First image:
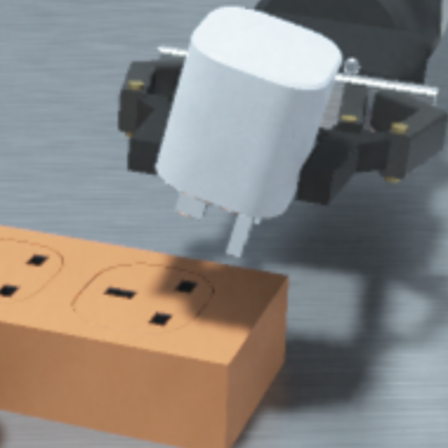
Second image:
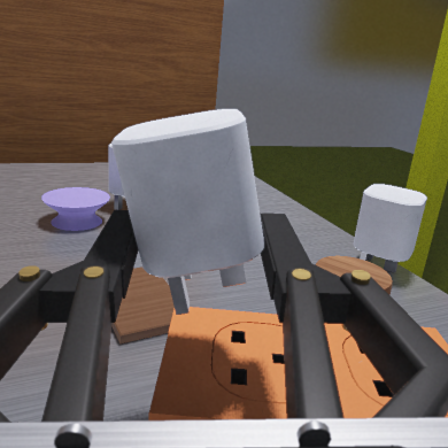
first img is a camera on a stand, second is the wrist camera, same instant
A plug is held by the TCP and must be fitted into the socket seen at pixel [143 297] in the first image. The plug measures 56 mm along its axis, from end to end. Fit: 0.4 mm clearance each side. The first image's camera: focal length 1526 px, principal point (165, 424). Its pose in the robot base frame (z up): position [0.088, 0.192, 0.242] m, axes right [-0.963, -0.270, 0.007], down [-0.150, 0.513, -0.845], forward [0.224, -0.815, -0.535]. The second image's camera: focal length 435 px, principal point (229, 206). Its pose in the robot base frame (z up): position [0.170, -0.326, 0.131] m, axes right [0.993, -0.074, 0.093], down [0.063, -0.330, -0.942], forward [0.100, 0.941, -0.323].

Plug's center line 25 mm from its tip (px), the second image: (198, 218)
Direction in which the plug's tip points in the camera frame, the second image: [0.16, 0.93, 0.32]
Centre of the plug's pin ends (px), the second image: (212, 287)
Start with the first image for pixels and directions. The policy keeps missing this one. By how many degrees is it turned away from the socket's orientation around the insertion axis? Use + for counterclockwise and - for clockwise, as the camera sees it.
4°
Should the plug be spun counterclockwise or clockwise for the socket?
Clockwise
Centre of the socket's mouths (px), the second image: (264, 357)
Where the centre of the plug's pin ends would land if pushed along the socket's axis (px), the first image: (211, 307)
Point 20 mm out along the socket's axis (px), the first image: (143, 236)
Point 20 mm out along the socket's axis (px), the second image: (271, 309)
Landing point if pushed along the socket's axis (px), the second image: (206, 354)
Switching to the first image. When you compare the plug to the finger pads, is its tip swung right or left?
Left
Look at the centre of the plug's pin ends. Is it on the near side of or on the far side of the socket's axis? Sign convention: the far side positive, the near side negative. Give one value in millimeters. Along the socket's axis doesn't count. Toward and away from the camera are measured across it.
-6.2
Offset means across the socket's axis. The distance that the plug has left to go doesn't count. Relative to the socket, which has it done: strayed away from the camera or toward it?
toward
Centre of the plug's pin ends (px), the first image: (213, 223)
